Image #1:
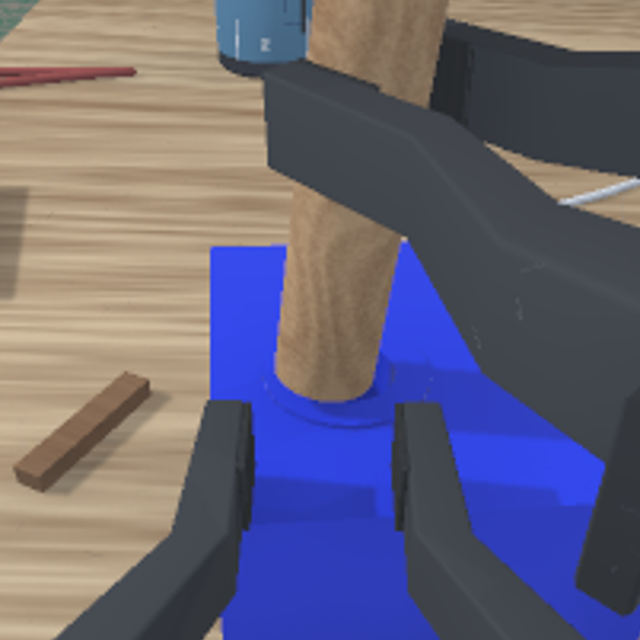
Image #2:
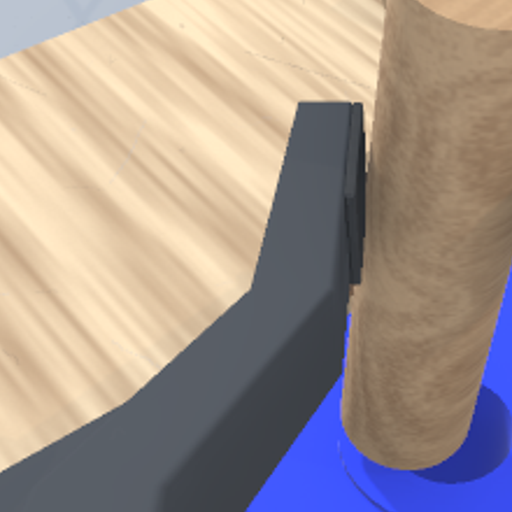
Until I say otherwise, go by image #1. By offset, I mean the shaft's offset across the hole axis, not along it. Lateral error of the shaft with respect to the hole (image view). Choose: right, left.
Left
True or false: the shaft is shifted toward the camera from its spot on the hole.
True
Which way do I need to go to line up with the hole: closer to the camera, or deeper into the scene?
Deeper into the scene.
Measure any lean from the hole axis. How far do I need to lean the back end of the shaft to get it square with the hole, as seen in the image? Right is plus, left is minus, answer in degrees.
-6°
